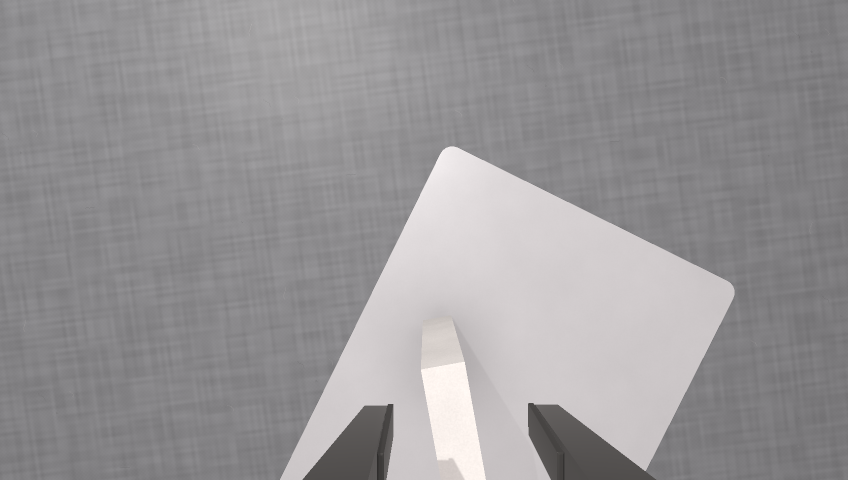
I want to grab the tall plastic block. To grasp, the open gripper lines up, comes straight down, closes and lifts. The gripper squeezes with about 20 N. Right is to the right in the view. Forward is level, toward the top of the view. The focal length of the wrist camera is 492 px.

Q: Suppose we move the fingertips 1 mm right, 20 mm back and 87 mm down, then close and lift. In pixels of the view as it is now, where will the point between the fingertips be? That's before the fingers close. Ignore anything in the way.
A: (449, 390)

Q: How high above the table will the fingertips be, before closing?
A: 66 mm

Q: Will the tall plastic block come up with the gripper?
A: Yes.

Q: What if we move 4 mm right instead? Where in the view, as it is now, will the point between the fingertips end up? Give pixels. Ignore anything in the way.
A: (472, 419)

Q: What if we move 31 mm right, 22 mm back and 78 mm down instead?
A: (515, 402)
